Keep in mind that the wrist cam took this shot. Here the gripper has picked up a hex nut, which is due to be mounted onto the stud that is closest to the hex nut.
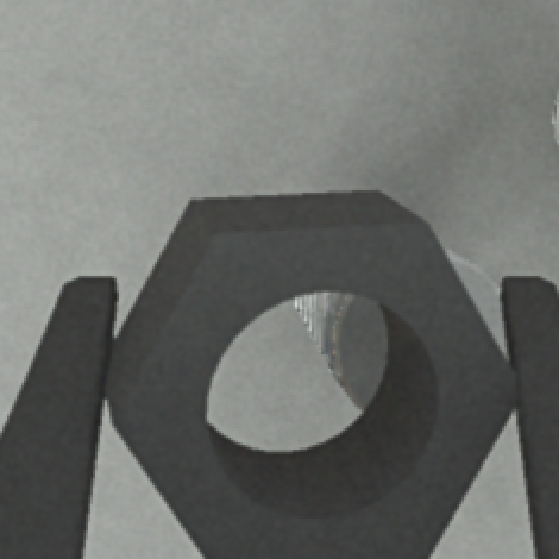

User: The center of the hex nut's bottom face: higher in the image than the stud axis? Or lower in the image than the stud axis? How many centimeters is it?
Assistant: lower, 0.01 cm

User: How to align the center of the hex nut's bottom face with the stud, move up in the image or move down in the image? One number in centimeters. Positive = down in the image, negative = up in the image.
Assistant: -0.01

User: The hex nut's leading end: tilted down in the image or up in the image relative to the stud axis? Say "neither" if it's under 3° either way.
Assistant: up

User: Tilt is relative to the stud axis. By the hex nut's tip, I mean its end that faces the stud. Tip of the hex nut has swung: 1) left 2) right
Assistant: 1
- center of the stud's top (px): (426, 344)
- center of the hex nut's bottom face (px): (287, 352)
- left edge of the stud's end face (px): (339, 345)
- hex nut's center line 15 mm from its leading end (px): (320, 400)
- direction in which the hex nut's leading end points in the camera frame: [-0.21, -0.20, 0.96]

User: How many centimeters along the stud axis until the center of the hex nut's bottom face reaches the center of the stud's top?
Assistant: Hard to tell when looking along the axis: probably 0.00 to 0.70 cm. A look from the side would settle it.
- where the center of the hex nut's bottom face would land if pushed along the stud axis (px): (284, 347)
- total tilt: 12°
